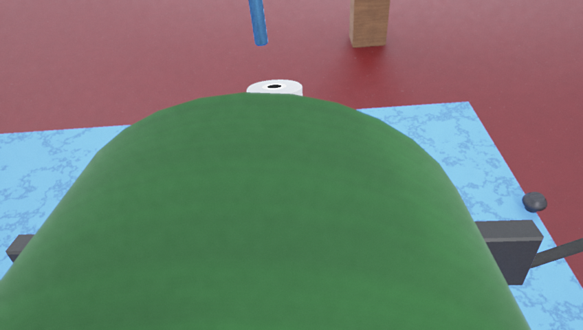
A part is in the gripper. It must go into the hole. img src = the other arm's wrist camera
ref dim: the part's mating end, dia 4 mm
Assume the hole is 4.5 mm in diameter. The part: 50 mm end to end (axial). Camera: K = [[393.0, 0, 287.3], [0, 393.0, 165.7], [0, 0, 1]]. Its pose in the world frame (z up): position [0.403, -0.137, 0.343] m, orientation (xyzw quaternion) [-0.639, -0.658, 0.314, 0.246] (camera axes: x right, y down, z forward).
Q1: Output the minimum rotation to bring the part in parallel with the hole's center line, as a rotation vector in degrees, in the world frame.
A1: [-3, -4, -1]
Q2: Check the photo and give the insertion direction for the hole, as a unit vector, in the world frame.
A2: [0.29, 0.00, -0.96]
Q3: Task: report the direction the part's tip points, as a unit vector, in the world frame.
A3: [0.23, 0.05, -0.97]
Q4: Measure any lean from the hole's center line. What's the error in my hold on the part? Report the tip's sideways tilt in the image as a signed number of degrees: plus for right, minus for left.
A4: 3.6°
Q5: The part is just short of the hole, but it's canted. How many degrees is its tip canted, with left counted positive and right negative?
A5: -3.6°
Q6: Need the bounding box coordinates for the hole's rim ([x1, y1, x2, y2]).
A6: [267, 84, 281, 88]
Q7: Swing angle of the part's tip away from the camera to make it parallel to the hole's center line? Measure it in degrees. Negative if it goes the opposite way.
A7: -3.1
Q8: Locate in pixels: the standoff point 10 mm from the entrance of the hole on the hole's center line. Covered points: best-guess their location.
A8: (271, 53)
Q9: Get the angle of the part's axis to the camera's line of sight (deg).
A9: 77.9°
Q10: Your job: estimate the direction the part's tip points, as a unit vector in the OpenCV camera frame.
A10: [0.11, 0.86, 0.49]
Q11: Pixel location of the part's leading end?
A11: (261, 44)
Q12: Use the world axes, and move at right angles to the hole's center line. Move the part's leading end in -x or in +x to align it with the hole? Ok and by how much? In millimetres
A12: +x, 1.0 mm
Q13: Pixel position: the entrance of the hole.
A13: (274, 86)
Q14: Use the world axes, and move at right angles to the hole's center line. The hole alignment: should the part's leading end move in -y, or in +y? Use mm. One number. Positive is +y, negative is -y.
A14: 3.0
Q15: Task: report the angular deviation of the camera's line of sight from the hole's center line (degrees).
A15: 75.2°
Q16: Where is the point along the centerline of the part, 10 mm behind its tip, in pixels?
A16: (256, 9)
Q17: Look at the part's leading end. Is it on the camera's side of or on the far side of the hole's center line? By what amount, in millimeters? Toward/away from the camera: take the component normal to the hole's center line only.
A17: Far side, 1.5 mm
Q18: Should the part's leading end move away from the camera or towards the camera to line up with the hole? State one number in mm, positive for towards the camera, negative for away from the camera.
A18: 1.5
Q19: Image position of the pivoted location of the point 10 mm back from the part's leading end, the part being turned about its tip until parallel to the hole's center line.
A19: (258, 8)
